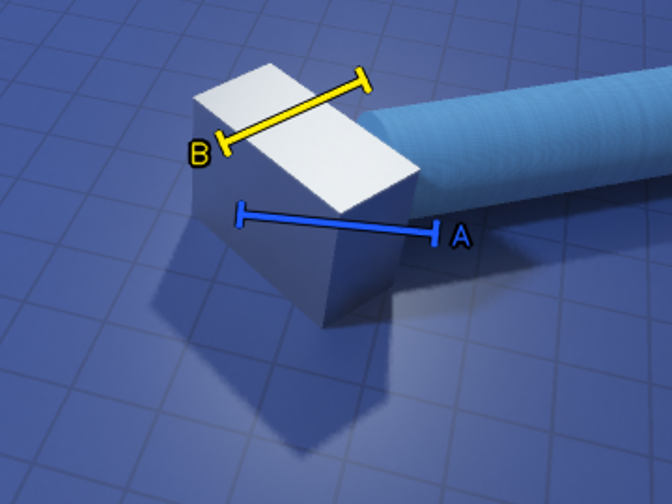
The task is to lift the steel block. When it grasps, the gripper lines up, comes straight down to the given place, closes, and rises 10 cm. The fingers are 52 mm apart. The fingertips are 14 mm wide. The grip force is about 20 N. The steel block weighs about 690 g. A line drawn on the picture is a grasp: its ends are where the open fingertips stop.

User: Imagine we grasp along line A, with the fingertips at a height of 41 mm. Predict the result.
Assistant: It slips out as the fingers close.
